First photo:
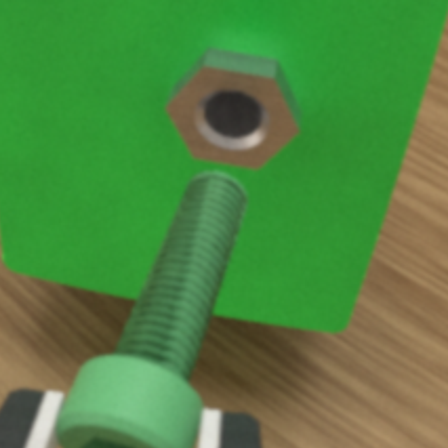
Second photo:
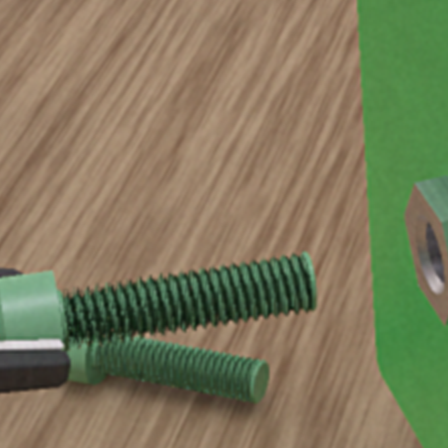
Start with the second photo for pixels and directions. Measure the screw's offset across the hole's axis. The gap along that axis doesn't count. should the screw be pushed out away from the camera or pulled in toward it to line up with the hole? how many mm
pushed out away from the camera, 0.9 mm
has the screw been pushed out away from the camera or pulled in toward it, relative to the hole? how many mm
pulled in toward the camera, 0.9 mm
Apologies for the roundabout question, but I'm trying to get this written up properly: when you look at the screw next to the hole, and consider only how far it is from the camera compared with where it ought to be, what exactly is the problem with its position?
It's too close to the camera
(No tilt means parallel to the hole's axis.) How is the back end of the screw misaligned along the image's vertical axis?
Tilted up
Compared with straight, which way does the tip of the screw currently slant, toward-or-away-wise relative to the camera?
Toward the camera
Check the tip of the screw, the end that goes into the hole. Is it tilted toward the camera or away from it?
Toward the camera
